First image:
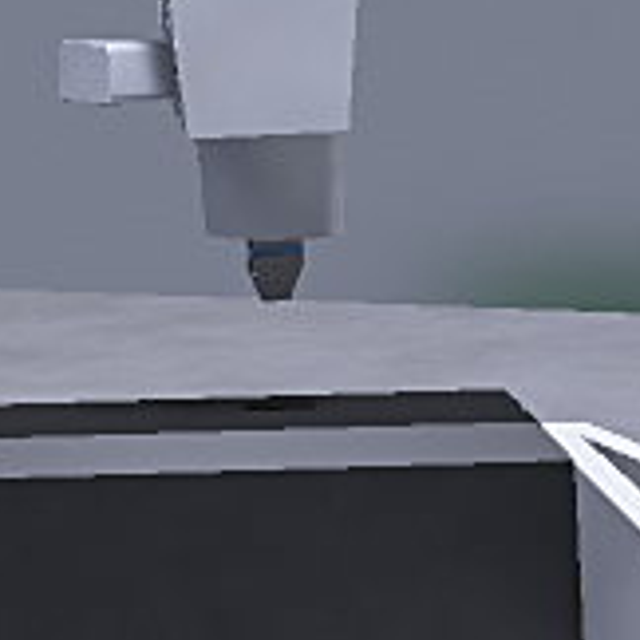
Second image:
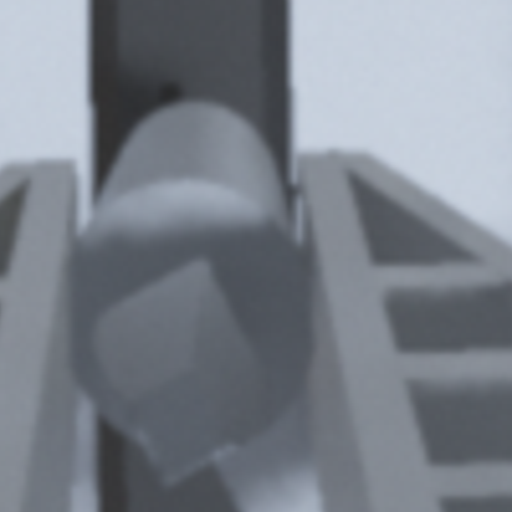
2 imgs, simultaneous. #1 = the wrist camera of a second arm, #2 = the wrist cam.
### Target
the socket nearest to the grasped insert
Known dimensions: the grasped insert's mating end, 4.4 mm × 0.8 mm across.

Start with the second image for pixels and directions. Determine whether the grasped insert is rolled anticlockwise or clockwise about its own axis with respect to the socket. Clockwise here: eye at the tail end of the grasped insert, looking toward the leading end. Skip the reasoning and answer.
Anticlockwise
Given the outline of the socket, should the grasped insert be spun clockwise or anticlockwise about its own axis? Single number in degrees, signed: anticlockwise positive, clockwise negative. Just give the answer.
-27.2
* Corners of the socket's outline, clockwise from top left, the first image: (244, 406), (314, 403), (316, 408), (245, 411)
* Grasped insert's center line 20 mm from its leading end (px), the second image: (190, 279)
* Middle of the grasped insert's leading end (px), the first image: (276, 300)
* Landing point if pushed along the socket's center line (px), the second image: (197, 124)
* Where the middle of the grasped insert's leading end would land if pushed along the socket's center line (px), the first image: (280, 413)
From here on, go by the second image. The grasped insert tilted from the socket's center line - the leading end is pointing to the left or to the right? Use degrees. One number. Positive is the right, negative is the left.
2.0
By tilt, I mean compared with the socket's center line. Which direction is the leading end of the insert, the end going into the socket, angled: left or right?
right
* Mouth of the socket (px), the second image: (171, 122)
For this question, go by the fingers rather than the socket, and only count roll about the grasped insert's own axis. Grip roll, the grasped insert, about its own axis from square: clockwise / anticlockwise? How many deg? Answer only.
27.2° anticlockwise
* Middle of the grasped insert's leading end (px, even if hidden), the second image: (199, 163)
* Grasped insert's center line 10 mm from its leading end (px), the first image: (272, 156)
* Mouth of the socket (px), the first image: (280, 407)
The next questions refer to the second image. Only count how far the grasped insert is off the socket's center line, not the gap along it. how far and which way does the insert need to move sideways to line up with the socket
1.7 mm left
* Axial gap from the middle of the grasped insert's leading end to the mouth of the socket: 7.7 mm
